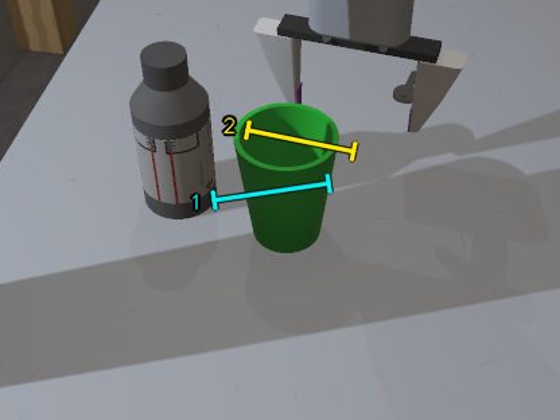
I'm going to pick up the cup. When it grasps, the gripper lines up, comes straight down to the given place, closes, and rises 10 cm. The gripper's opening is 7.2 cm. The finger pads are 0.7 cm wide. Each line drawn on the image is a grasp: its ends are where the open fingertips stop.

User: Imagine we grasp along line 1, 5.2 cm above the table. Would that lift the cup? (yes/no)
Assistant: no
